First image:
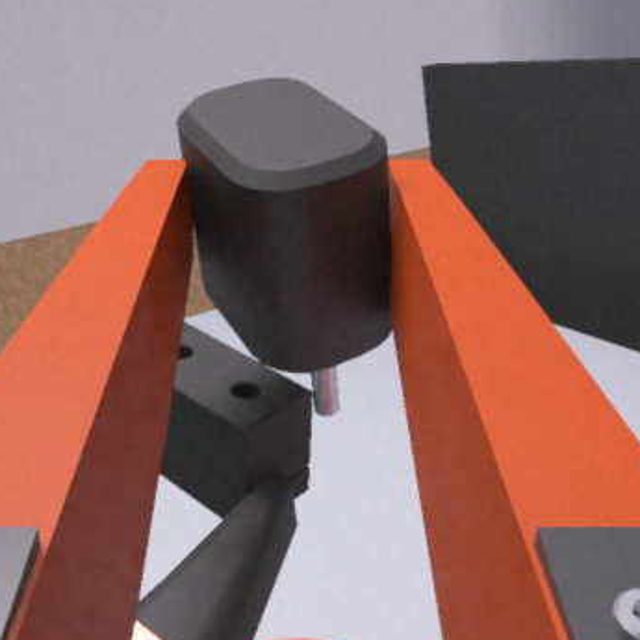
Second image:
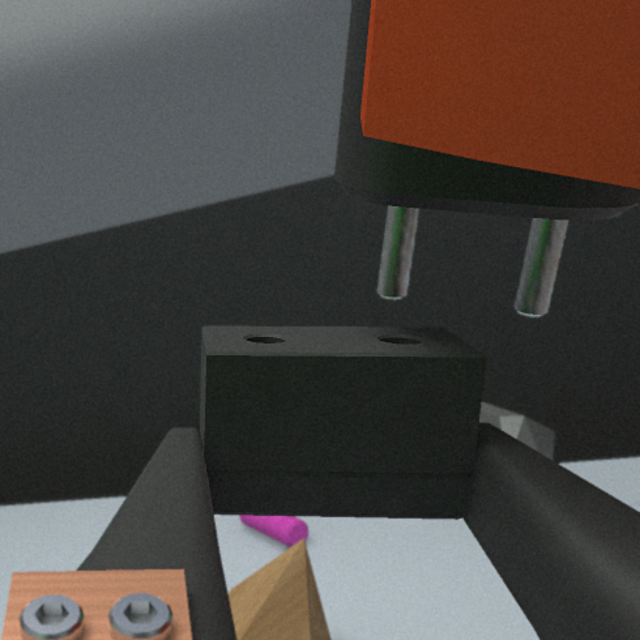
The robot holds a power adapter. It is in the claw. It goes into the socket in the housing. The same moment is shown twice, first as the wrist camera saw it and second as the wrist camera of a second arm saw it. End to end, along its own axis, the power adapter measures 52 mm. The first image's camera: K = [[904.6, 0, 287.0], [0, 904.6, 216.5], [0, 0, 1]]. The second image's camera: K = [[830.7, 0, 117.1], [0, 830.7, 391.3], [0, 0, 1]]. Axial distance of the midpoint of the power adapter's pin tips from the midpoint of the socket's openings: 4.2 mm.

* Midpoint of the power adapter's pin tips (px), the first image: [302, 379]
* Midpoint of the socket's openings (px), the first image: [211, 369]
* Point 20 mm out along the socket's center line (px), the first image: [211, 276]
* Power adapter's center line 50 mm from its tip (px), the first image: [276, 129]
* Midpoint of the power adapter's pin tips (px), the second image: [458, 303]
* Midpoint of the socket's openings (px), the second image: [333, 338]
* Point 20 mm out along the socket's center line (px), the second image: [342, 195]
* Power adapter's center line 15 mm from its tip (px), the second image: [476, 201]
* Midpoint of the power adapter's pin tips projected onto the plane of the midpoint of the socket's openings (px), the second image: [455, 331]
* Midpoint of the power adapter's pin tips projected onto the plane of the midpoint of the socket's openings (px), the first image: [301, 398]
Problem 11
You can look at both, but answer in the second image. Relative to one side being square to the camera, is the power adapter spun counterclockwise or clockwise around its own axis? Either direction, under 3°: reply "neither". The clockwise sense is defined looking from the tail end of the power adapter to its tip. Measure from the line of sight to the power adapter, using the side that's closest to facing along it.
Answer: neither
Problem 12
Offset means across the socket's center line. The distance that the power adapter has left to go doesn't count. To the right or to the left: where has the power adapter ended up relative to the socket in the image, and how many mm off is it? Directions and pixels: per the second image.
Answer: To the right, 16.8 mm
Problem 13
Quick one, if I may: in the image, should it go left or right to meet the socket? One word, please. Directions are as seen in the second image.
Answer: left
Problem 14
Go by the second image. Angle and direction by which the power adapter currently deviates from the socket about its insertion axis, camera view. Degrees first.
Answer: 21° clockwise
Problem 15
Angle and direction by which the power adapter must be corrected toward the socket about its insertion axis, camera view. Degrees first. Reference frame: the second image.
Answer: 21° counterclockwise
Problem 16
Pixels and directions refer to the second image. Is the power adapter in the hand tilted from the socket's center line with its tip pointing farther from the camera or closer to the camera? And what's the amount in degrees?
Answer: Farther, 9°
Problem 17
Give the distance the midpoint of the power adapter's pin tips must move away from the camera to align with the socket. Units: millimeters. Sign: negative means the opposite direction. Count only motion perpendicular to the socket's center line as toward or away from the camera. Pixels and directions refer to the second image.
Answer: -9.9
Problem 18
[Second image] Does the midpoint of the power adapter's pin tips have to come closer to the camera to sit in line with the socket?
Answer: Yes
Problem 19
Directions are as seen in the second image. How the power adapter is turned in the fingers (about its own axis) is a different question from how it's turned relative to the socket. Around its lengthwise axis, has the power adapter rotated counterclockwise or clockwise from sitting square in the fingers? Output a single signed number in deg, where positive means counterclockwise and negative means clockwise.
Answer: 26
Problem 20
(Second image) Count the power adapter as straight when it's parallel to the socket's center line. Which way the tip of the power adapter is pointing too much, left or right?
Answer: It points too much to the left.
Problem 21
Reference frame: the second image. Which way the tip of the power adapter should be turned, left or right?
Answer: It should be turned to the right.
